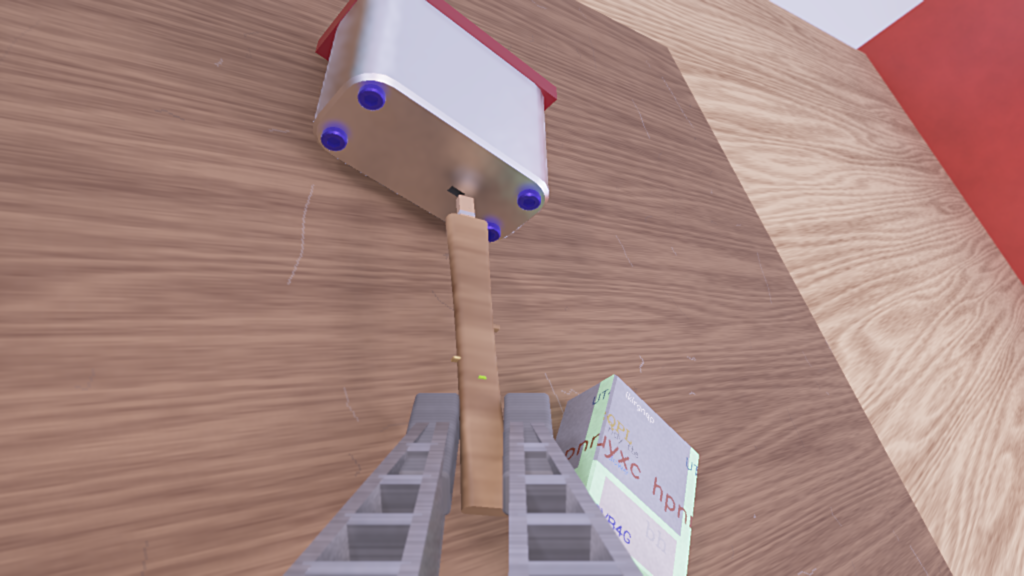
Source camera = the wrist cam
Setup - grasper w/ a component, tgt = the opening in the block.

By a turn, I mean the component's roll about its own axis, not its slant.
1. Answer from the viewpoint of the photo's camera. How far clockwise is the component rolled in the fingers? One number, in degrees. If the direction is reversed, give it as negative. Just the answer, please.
25

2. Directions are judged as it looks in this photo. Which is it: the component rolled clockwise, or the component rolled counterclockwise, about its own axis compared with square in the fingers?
Clockwise

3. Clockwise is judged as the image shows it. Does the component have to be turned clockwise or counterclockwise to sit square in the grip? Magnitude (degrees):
25° counterclockwise

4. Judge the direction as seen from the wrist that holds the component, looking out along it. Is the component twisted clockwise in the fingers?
Yes
